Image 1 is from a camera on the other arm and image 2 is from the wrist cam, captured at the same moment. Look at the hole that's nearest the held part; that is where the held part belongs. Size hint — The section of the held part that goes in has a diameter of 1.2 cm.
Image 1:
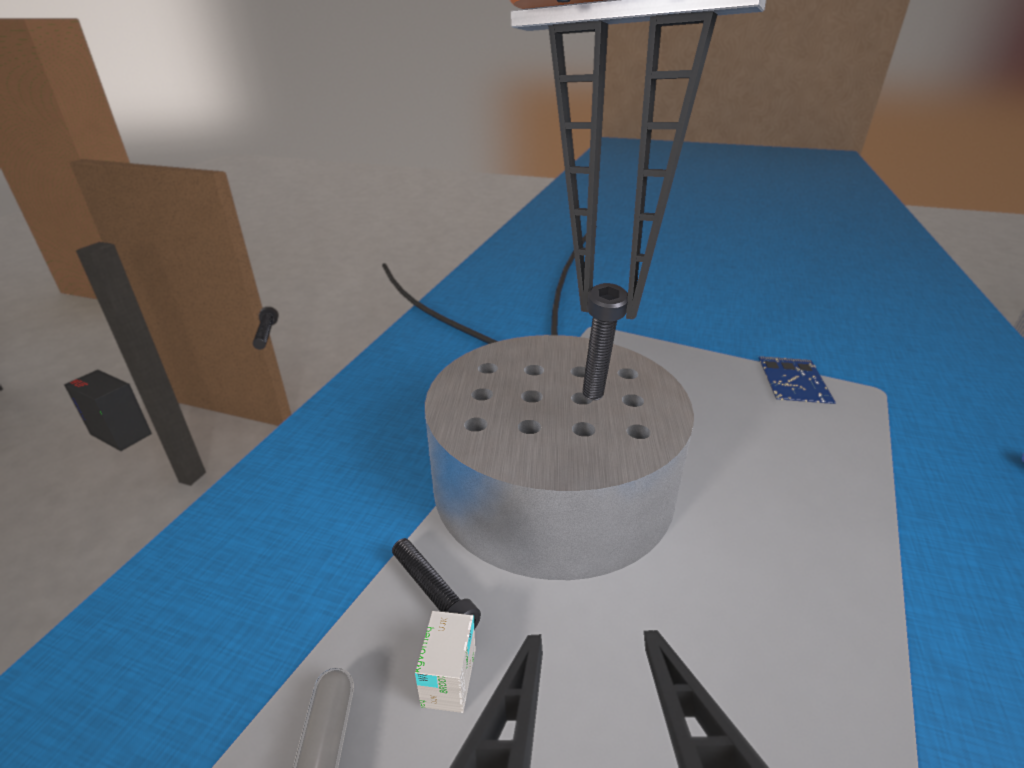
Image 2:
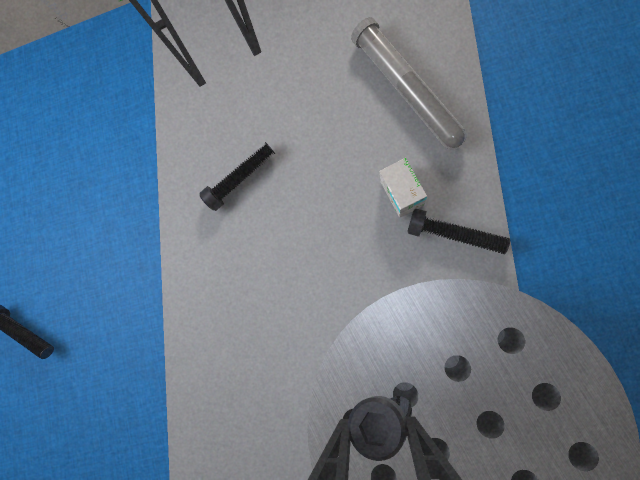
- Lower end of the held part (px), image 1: (592, 393)
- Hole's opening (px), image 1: (583, 429)
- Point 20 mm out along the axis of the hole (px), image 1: (586, 400)
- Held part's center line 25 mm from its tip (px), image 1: (598, 358)
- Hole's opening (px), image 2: (405, 395)
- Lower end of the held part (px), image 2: (399, 409)
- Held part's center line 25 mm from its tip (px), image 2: (392, 415)
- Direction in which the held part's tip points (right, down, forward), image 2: [0.30, 0.29, 0.91]
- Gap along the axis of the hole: 25.8 mm
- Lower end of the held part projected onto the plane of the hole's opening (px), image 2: (399, 395)
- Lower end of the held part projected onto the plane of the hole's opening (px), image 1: (589, 431)

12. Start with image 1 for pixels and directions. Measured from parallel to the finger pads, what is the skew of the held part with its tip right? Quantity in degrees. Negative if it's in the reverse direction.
-10.2

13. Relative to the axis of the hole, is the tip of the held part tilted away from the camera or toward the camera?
Away

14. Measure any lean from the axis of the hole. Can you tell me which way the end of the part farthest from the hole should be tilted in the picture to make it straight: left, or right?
Left

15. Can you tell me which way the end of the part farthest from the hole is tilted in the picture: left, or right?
Right

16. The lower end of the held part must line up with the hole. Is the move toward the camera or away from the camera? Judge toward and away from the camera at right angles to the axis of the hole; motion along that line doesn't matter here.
Away

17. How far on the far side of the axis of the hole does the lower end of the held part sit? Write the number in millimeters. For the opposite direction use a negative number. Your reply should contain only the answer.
-1.2

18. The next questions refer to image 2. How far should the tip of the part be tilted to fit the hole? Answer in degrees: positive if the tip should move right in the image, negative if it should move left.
-7.0°

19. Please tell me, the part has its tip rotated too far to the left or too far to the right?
Too far to the right.
